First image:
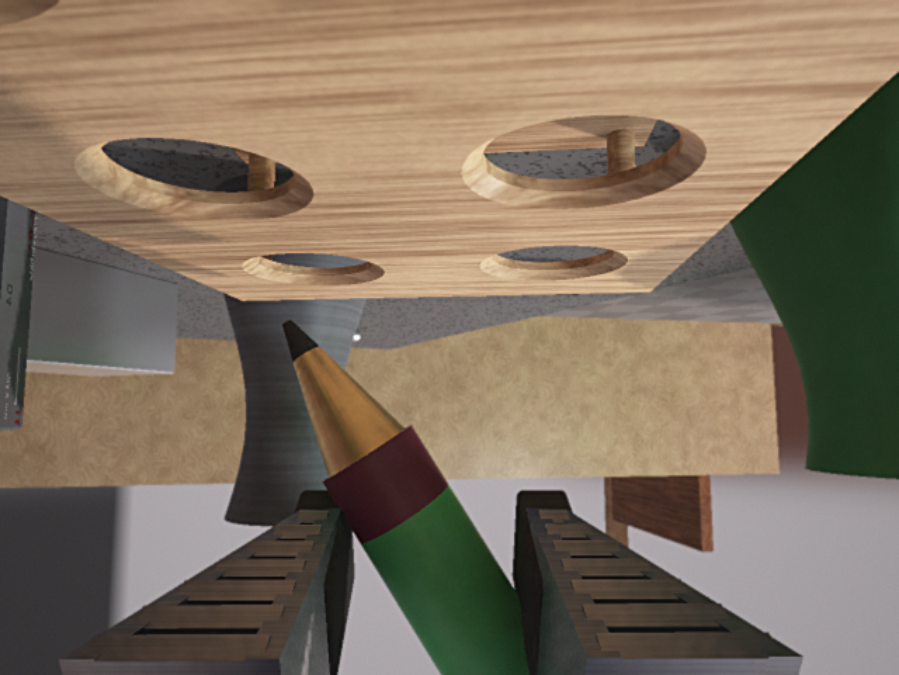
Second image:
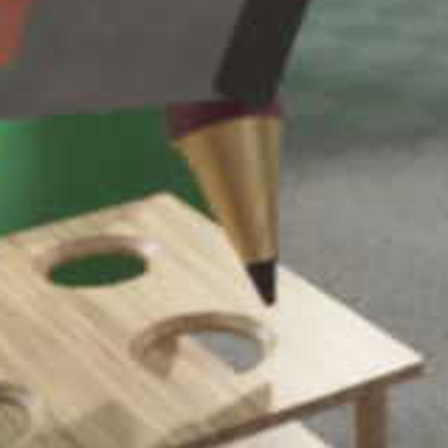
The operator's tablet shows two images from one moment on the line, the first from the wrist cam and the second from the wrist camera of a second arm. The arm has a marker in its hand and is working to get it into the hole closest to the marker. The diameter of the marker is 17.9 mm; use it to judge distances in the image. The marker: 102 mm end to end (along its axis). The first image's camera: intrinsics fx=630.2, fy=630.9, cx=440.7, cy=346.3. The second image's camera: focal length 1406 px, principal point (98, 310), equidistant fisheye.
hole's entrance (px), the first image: (314, 271)
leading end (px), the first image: (286, 322)
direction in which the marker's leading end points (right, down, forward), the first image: [-0.53, -0.84, 0.05]
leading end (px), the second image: (270, 306)
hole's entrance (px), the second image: (203, 345)
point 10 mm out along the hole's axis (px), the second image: (198, 285)
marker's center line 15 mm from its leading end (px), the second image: (247, 208)
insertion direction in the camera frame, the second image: [0.10, 0.89, 0.44]
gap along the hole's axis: 7 mm
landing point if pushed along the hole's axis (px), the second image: (272, 349)
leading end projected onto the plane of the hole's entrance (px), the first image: (287, 282)

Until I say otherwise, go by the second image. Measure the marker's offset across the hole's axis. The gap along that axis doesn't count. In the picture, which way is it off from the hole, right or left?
right

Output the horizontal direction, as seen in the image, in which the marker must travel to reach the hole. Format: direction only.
left

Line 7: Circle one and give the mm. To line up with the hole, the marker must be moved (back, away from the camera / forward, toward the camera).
Back, away from the camera, 3 mm

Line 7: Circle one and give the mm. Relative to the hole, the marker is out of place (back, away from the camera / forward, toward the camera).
Forward, toward the camera, 3 mm

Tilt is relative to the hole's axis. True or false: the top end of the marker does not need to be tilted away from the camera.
True

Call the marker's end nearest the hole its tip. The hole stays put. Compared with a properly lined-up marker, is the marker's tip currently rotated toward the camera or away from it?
The tip is rotated 31° toward the camera.

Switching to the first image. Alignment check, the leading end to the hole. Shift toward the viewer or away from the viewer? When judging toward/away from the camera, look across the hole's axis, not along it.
toward

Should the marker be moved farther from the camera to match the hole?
No
